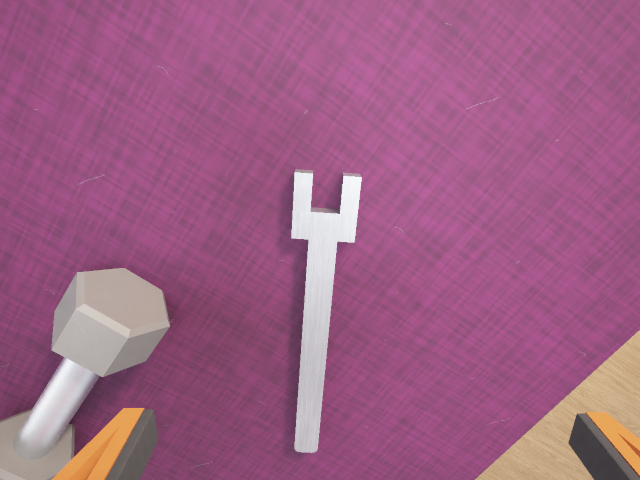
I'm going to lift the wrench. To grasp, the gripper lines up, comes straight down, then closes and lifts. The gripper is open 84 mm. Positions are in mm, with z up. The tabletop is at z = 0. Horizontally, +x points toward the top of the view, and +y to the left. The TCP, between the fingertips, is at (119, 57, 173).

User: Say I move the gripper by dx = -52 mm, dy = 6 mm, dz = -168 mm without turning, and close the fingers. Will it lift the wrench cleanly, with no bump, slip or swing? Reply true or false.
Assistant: true
